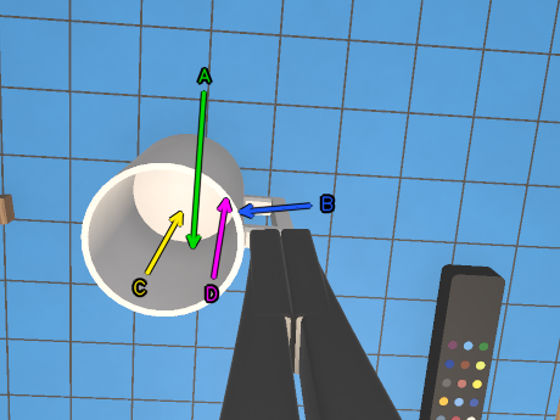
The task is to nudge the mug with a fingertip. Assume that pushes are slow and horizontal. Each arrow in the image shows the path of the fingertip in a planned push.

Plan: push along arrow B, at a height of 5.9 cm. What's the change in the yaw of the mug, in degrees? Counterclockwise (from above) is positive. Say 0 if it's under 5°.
0
